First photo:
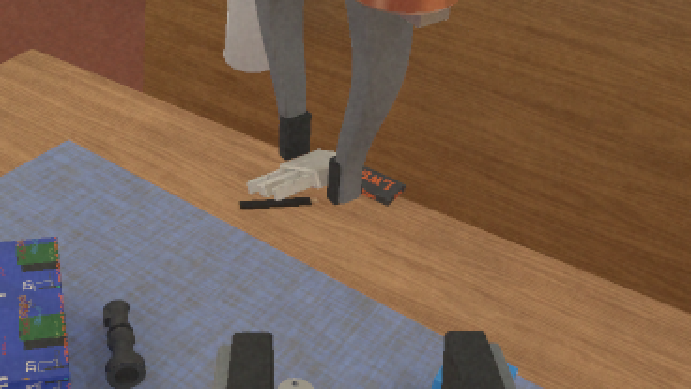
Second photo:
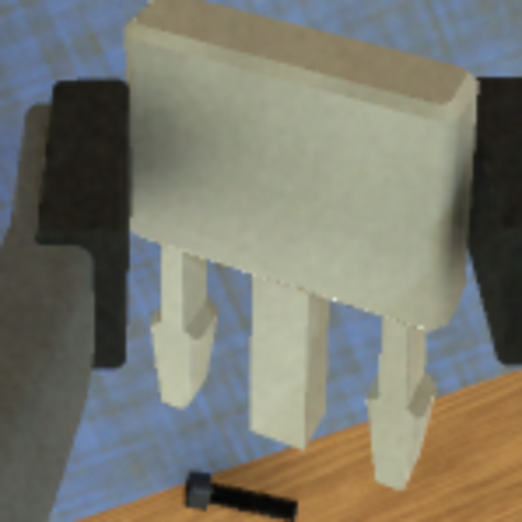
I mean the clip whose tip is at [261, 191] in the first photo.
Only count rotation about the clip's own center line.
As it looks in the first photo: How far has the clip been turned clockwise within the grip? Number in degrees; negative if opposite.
-27
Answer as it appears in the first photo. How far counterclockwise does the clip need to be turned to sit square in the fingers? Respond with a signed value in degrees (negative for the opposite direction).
-27
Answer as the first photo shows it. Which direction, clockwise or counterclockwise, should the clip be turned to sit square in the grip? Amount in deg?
Clockwise, 27°
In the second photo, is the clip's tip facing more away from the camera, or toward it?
Away
